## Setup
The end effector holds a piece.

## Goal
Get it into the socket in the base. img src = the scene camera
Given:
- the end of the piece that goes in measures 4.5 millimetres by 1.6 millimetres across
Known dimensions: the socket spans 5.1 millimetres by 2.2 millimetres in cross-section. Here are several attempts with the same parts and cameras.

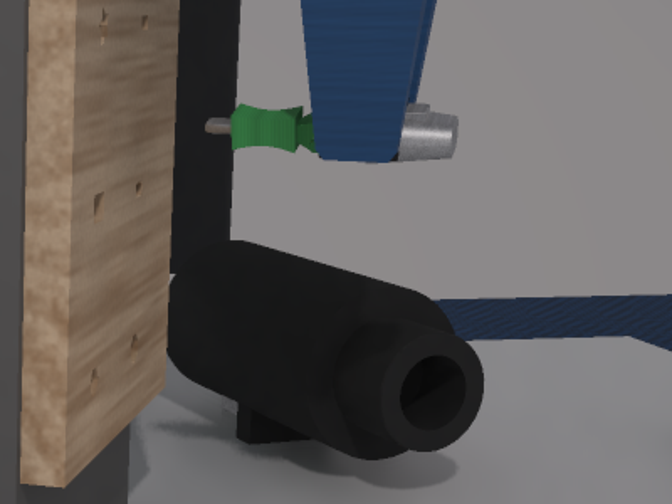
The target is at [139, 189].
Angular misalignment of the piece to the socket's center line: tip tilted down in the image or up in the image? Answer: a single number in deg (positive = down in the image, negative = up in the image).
-0.5

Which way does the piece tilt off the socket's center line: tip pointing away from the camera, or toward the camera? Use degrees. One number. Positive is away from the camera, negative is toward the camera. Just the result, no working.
3.2

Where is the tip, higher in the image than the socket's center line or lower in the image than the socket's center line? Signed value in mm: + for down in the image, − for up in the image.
-11

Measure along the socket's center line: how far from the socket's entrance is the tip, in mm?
11 mm

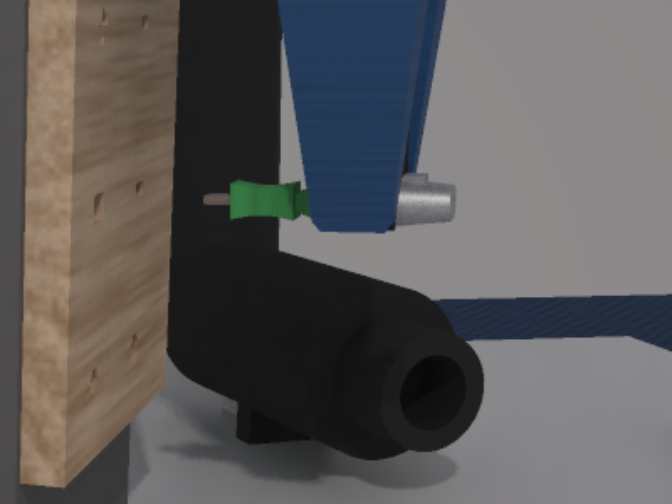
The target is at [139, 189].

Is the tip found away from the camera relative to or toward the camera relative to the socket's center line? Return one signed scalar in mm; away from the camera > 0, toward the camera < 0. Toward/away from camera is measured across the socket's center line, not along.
0

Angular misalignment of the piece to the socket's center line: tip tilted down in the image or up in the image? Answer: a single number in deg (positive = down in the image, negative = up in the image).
2.0

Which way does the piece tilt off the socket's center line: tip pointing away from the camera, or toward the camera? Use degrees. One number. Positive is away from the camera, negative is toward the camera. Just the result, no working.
2.9

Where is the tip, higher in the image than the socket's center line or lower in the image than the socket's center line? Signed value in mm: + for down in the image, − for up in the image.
1

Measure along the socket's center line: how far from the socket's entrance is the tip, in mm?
11 mm

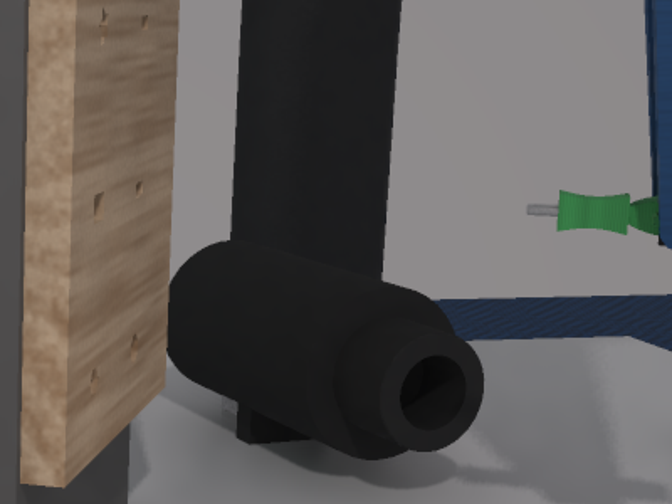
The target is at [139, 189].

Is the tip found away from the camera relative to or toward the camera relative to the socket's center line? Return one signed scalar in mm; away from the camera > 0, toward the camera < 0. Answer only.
0

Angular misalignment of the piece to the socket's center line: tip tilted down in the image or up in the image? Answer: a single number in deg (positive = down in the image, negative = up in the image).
0.0

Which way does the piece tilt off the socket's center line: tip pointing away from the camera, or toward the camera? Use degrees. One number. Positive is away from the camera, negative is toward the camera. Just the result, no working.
0.0

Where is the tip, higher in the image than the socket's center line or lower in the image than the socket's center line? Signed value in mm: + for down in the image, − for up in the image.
0

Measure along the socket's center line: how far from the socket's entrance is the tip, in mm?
63 mm

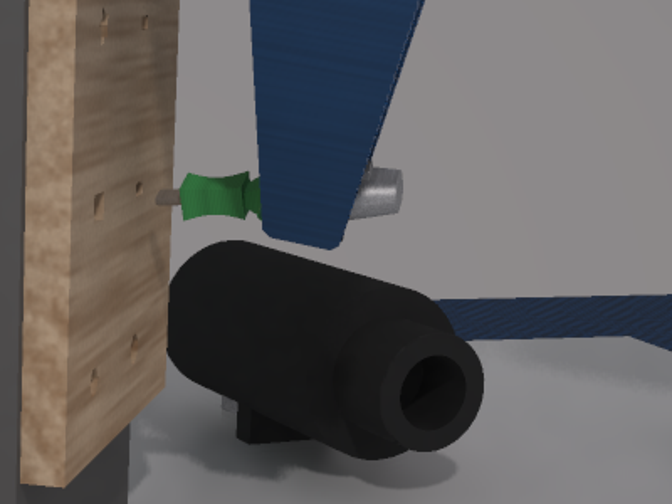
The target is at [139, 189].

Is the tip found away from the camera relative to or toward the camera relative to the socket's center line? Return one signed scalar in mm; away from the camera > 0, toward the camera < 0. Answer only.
2

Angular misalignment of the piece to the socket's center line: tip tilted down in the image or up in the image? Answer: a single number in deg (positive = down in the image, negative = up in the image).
4.3

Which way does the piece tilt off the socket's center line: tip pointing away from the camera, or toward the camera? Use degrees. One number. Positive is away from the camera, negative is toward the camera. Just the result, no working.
3.5

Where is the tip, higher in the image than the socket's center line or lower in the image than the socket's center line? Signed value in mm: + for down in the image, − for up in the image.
1

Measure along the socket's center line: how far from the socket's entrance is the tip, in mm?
3 mm

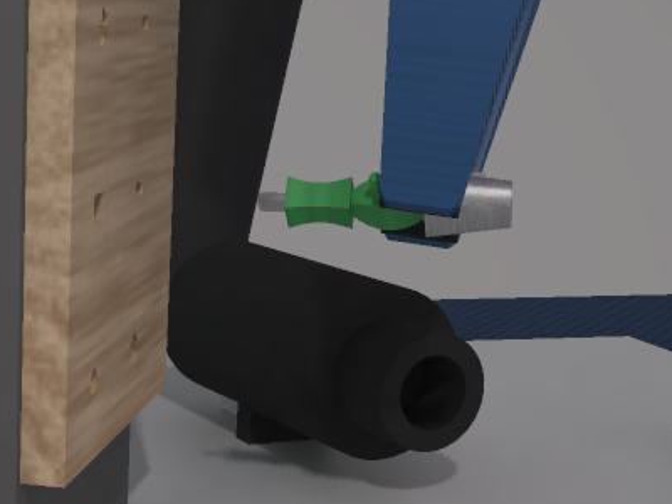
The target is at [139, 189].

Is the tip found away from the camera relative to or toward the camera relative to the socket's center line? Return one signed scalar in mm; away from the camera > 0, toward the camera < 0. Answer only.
-1

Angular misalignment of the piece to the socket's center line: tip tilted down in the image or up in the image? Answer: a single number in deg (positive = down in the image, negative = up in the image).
2.4

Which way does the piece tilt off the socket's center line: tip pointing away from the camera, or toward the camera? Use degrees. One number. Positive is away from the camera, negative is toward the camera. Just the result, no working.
0.8

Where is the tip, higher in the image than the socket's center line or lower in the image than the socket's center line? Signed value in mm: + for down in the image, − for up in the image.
1

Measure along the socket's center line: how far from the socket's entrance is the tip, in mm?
20 mm

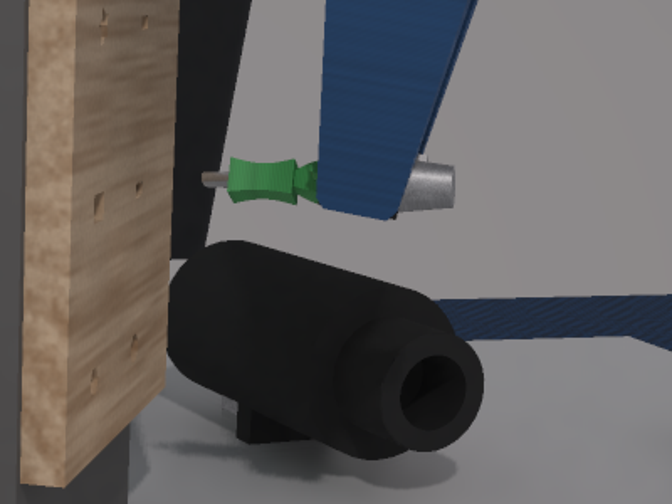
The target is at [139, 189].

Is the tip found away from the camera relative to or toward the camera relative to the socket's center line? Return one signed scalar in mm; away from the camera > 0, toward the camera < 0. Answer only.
-3

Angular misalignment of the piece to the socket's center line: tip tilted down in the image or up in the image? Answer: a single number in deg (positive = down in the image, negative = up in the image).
1.1

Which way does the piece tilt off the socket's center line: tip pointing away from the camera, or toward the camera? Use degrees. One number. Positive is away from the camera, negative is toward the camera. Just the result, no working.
1.1

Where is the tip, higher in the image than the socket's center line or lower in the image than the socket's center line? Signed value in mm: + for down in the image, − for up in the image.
-2

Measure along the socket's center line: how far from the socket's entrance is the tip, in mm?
11 mm
